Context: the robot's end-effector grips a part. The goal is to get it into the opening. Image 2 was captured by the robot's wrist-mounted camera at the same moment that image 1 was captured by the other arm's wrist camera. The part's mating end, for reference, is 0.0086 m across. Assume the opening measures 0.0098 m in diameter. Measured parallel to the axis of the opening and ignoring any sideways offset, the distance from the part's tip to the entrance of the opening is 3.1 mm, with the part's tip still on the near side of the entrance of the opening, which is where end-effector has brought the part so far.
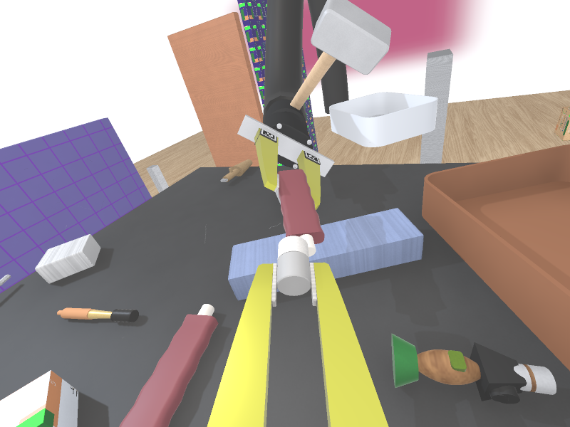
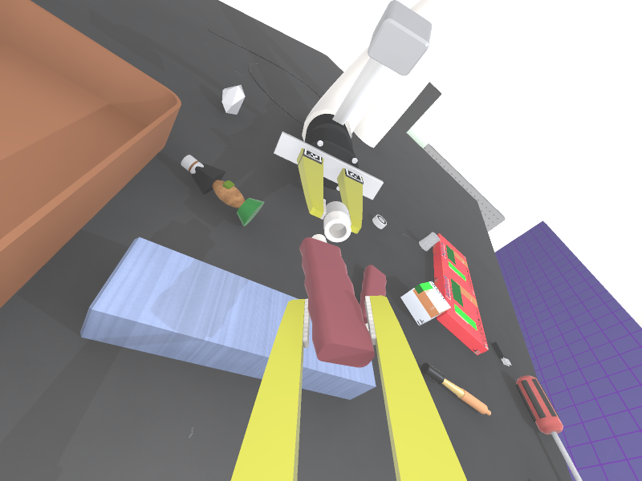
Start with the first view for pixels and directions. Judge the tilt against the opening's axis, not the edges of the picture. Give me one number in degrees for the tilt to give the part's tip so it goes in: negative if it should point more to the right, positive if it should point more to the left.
+7°
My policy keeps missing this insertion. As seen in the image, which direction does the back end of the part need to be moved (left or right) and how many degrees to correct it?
Right, 7 degrees
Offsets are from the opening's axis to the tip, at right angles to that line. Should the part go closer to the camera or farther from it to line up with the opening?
Closer
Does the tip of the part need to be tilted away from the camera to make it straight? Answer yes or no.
no
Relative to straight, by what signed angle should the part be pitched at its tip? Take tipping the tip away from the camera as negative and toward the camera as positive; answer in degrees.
+4°
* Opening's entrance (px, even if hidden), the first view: (293, 246)
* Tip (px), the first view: (308, 252)
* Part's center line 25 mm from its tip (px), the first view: (300, 220)
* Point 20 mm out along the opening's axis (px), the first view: (292, 220)
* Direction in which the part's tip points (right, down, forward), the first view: [0.13, 0.66, -0.74]
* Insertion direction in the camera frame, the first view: [0.01, 0.62, -0.78]
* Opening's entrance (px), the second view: (337, 231)
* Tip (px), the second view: (318, 240)
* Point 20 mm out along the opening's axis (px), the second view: (339, 251)
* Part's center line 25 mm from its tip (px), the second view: (324, 267)
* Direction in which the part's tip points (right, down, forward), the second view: [-0.16, -0.52, 0.84]
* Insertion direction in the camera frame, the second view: [-0.02, -0.53, 0.85]
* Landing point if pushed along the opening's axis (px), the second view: (318, 237)
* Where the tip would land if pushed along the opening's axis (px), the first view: (308, 256)
